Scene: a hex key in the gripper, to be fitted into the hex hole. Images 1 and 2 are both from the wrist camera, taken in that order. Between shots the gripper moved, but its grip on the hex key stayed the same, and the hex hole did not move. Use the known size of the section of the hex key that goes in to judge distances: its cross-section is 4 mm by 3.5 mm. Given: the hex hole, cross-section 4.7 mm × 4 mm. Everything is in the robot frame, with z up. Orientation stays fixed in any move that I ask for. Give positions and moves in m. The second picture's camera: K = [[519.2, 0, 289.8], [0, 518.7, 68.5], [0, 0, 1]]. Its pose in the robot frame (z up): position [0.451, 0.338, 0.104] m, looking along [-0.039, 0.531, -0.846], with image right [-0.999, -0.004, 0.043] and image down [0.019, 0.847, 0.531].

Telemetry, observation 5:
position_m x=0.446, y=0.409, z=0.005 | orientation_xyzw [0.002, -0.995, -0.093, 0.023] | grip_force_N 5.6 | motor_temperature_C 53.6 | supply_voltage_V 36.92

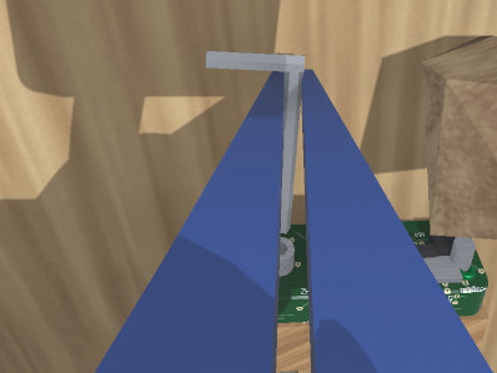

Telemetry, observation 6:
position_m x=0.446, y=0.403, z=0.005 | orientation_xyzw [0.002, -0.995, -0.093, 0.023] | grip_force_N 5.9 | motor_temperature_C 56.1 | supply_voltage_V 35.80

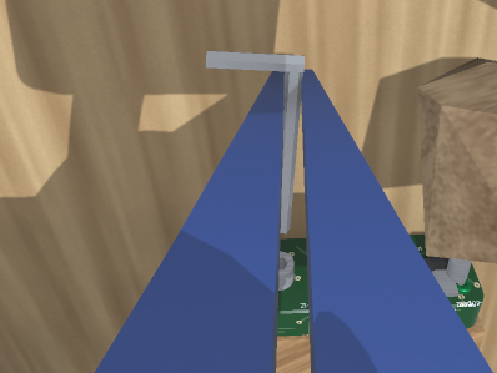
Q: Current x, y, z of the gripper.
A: x=0.446, y=0.403, z=0.005
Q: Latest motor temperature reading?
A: 56.1 C
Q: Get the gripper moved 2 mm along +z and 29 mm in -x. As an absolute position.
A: x=0.417, y=0.403, z=0.007
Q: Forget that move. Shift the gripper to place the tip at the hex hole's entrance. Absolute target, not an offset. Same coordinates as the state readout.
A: x=0.447, y=0.411, z=0.010
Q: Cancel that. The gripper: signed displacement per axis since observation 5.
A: x=0.000, y=-0.006, z=0.000
